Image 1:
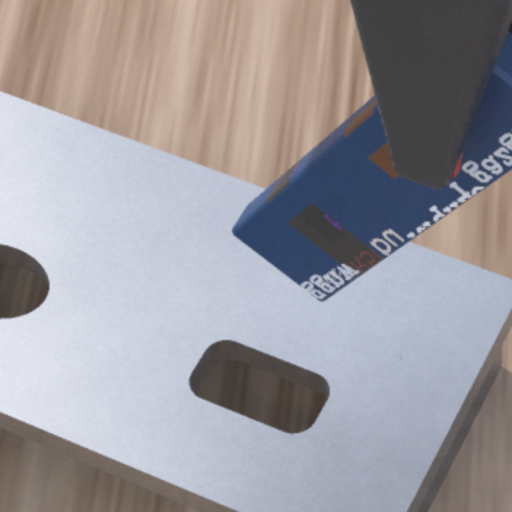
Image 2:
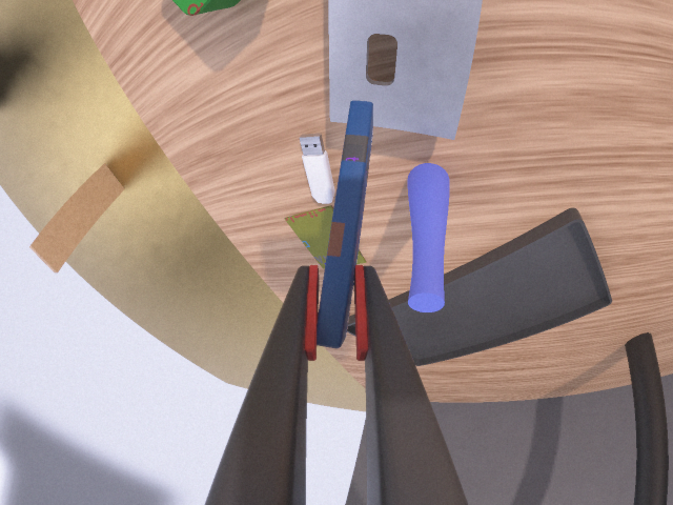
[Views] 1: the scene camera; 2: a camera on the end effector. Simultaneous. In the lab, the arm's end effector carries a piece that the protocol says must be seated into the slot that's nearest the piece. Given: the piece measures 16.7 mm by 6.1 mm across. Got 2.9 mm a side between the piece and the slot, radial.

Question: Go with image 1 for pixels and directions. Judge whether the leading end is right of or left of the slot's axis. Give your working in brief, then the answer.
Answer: Leading end at [284, 254], slot at [259, 385]
Gap along the axis ≈ 42.8 mm
Pushed straight in, it lands at [305, 407]
Its miss has a component of 42.4 px right
Scale that way ≈ 6.24 px/mm
Offset = 42.4 / 6.24 = 6.8 mm
=> right
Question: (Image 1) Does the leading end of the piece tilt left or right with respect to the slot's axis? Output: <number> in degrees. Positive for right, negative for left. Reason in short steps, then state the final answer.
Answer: Leading end at [284, 254]
50 mm back along its center line: [469, 110]
If it were straight, that would be at [251, 9]
The difference has a component of 199.3 px right
At about 8.48 px/mm, that's 199.3 / 8.48 = 23.5 mm
Its rear end leans asin(23.5 / 50) = 28° that way, so its leading end points left
=> -28
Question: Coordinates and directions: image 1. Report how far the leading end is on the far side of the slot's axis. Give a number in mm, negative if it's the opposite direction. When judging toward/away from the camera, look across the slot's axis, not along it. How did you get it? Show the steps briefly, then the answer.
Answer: Image 1: leading end at [284, 254], slot at [259, 385]
Image 2: leading end at [362, 116], slot at [381, 60]
Let g be the gap along the axis, d the offset away from image 1's camera, and s the offset to the right in image 1
s ≈ 6.8 mm
In image 1 it looks 17.6 mm out along the axis: 0.52 g + 0.85 d - 0.02 s = 17.6
In image 2 it looks 17.4 mm out along the axis: 0.22 g - 0.81 d + 0.54 s = 17.4
Solving: g = 42.8 mm, d = -5.3 mm
=> -5.3
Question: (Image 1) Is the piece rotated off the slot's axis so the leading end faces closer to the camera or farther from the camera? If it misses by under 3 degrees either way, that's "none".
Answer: farther
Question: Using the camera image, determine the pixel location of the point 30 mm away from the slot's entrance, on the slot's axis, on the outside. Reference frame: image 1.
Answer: [241, 281]
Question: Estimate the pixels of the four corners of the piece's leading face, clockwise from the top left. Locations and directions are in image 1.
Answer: [249, 208], [335, 274], [320, 299], [233, 233]
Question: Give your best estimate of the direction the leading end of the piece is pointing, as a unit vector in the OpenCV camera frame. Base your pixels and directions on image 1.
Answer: [-0.50, 0.32, 0.81]
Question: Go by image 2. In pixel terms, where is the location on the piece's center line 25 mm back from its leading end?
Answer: [352, 196]
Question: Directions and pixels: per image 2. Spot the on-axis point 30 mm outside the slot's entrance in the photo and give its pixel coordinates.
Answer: [372, 77]
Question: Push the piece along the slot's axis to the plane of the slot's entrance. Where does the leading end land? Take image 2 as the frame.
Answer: [378, 79]
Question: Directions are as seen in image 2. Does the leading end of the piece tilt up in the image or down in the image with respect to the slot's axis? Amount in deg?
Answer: 33 degrees up
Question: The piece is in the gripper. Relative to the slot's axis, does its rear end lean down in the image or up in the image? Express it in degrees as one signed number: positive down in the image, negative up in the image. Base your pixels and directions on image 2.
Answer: 33
